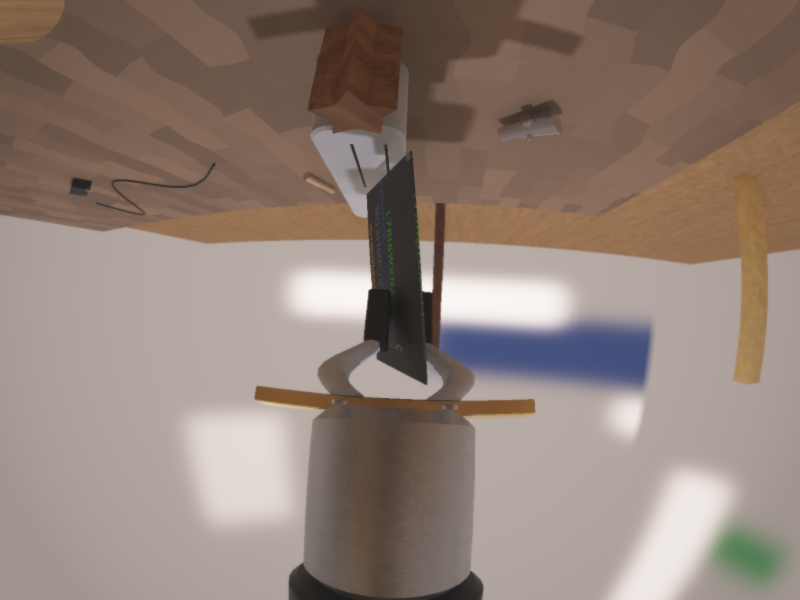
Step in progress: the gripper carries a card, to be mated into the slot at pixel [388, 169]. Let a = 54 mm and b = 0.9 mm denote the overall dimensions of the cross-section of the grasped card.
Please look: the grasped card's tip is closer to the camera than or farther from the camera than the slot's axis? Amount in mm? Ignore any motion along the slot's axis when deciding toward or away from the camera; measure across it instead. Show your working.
Tip at (385, 175), slot at (388, 169)
Gap along the axis ≈ 7.6 mm
Pushed straight in, it lands at (386, 160)
Its miss has a component of 9.1 px closer to the camera
Scale that way ≈ 0.82 px/mm
Offset = 9.1 / 0.82 = 11.1 mm
Answer: 11.1 mm closer
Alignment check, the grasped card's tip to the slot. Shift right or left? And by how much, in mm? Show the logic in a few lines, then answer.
Tip at (385, 175), slot at (388, 169)
Gap along the axis ≈ 7.6 mm
Pushed straight in, it lands at (386, 160)
Its miss has a component of 2.3 px left
Scale that way ≈ 2.14 px/mm
Offset = 2.3 / 2.14 = 1.1 mm
Answer: 1.1 mm right
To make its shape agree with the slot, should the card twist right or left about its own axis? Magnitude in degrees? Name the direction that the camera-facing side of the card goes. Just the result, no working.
23° left
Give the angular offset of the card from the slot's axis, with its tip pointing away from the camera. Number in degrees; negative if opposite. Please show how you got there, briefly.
If it were straight, the card would be seen about 69° from end-on
It's seen about 69° from end-on
Its back end leans 69 - 69 = 0°
Answer: 0
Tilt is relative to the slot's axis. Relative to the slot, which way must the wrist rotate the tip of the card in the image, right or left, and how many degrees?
Right, 6 degrees
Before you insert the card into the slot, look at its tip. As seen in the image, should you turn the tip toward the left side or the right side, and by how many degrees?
The right side, 6 degrees
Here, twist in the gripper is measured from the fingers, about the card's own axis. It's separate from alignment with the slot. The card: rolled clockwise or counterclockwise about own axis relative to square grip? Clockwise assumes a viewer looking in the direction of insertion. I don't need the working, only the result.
Clockwise
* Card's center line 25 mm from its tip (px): (388, 229)
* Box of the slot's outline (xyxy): [384, 145, 390, 187]
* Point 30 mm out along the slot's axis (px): (384, 229)
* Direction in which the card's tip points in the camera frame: [-0.06, -1.00, -0.03]
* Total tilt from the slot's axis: 6°
